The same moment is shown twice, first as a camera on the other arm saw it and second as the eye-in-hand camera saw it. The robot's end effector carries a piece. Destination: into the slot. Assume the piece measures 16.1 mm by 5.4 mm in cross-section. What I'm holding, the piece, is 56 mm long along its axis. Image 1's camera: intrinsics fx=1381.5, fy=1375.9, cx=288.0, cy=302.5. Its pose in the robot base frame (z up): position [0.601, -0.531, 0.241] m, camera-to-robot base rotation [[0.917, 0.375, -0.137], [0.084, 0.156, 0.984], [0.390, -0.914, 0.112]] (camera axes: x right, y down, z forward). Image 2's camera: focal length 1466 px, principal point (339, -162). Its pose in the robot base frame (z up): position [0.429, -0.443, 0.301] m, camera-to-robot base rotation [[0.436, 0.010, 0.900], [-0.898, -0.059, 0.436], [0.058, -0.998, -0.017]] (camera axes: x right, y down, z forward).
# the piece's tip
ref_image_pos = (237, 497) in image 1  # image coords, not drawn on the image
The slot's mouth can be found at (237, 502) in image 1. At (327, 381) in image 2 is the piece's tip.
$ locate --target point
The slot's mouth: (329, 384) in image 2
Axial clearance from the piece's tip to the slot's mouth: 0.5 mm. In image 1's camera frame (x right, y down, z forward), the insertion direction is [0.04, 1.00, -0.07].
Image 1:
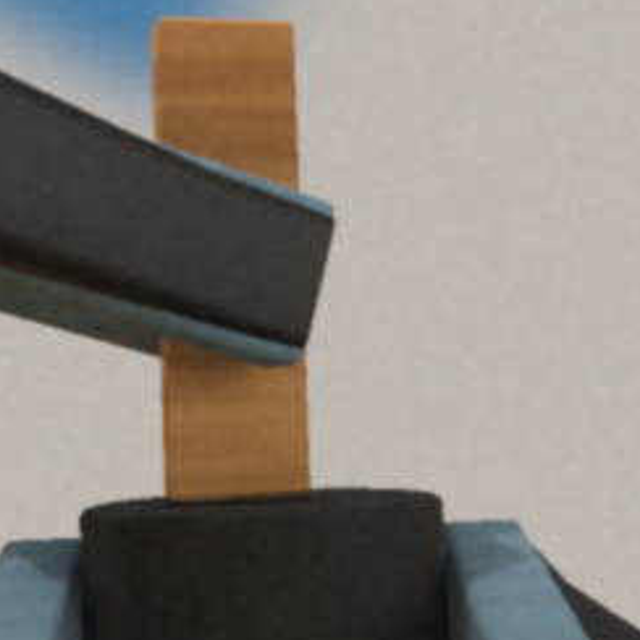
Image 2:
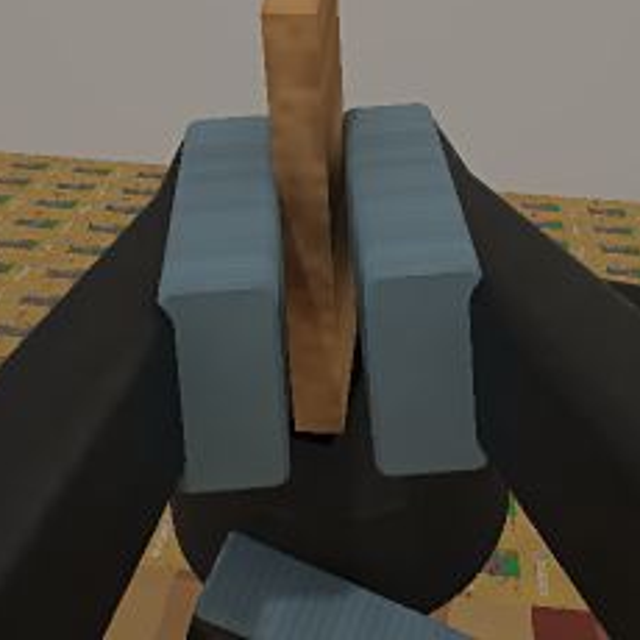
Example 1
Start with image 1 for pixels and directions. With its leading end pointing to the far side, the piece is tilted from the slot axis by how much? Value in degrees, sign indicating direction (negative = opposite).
0
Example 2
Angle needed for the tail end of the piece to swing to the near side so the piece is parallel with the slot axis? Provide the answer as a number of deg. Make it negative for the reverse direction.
0
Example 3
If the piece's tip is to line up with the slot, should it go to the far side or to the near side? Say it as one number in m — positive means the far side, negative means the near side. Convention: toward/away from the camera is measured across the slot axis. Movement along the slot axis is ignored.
0.000
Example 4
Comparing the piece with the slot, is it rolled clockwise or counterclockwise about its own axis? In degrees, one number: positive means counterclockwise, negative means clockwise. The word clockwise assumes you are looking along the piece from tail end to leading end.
13
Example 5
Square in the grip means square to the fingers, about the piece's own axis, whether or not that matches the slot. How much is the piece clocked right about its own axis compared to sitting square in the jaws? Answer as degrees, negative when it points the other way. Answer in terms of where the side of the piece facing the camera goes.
-9
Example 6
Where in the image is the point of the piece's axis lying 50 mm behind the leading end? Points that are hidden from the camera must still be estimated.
(223, 71)
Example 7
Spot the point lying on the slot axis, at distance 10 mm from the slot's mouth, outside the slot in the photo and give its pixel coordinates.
(234, 415)
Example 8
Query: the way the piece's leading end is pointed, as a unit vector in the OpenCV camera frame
[0.04, 1.00, -0.07]
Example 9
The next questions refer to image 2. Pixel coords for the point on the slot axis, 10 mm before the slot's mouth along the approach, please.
(324, 319)
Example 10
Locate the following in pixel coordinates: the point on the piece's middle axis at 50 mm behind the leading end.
(301, 14)
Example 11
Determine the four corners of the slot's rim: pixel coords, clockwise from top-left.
(328, 328), (376, 338), (330, 447), (278, 434)
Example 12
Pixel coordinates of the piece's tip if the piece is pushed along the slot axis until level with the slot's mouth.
(327, 384)
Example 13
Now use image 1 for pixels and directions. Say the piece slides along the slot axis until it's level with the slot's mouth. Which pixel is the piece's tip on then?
(237, 502)
